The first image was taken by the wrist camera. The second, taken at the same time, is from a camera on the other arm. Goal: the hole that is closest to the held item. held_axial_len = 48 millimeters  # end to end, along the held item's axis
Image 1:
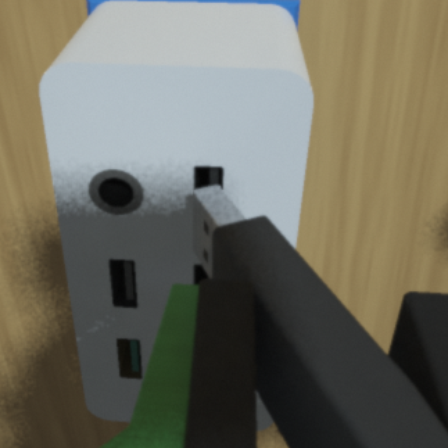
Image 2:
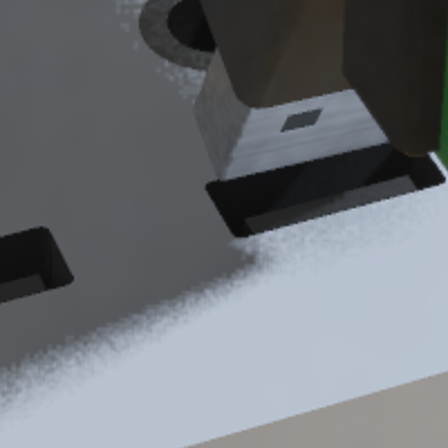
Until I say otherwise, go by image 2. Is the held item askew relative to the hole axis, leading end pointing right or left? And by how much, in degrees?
13° left
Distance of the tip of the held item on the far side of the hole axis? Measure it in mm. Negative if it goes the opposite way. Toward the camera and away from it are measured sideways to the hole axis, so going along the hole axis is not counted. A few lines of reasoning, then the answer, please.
Image 2: leading end at x=309, y=121, hole at x=325, y=183
Image 1: leading end at x=205, y=217, hole at x=208, y=197
Let g be the gap along the axis, d the offset away from image 2's camera, and s the offset to the right in image 2
s ≈ -0.9 mm
In image 2 it looks 3.2 mm out along the axis: 0.76 g + 0.65 d = 3.2
In image 1 it looks -0.2 mm across the axis (right is positive): -0.94 d + 0.35 s = -0.2
Solving: g = 4.3 mm, d = -0.1 mm
=> -0.1
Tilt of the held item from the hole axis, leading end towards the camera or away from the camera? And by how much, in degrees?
23° away
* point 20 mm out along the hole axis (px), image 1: x=200, y=284
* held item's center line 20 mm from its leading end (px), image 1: x=263, y=301
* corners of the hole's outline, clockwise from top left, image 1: x=193, y=165, x=224, y=166, x=221, y=226, x=193, y=225
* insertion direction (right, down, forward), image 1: [0.08, -0.49, 0.87]
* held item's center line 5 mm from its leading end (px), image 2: x=331, y=76
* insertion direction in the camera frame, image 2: [0.02, 0.71, 0.70]
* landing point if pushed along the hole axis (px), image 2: x=307, y=185
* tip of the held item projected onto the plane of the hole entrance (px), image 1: x=206, y=201
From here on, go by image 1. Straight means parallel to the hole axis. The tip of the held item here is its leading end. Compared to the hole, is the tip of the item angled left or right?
Left.
